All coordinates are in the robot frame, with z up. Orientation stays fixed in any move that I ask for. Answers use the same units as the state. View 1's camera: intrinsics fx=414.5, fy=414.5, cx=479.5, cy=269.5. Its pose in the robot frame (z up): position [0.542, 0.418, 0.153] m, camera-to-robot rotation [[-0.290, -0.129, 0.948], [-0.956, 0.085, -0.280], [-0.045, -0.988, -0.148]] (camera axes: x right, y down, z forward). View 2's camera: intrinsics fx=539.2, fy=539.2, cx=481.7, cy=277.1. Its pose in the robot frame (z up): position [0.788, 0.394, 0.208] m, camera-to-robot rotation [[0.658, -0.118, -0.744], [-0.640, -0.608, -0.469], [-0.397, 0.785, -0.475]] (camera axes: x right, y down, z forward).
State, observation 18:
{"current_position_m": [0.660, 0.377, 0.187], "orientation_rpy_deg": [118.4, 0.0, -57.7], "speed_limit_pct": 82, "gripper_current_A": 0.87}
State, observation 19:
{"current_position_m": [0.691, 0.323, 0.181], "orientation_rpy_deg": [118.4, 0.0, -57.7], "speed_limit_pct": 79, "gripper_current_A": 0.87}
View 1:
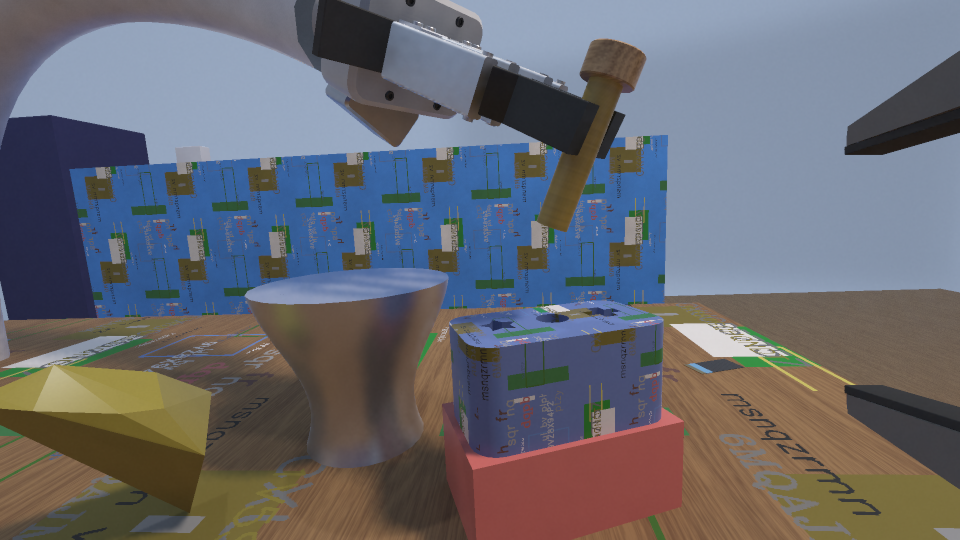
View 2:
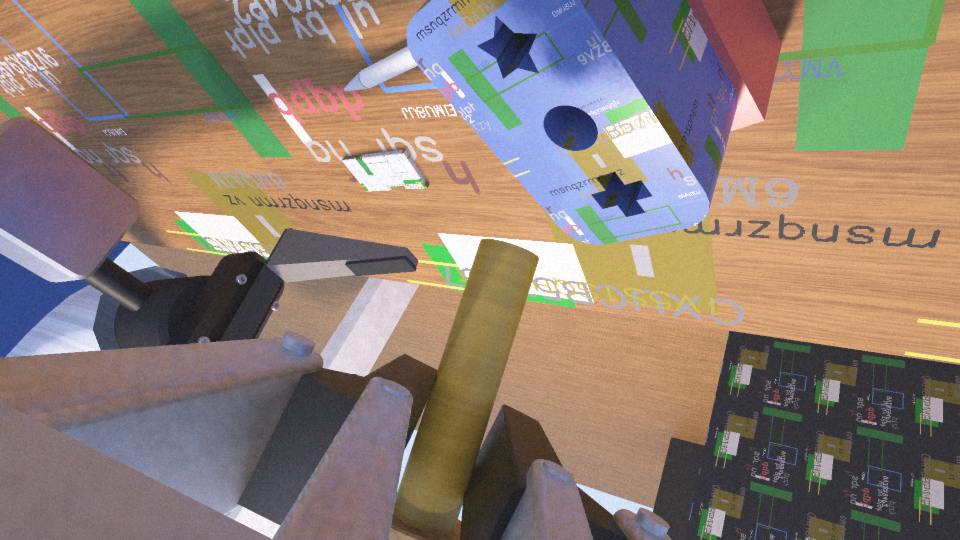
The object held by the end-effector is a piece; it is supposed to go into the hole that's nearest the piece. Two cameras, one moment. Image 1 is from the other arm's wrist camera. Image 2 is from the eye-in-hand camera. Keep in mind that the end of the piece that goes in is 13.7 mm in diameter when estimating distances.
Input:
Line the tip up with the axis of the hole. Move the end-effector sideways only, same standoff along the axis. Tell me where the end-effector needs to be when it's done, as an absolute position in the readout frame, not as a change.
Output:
[0.692, 0.323, 0.181]
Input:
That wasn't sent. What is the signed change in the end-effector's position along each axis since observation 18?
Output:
[0.031, -0.054, -0.006]
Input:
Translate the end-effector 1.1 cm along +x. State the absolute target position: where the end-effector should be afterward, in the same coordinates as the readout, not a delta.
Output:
[0.702, 0.323, 0.181]
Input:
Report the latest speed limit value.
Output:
79%
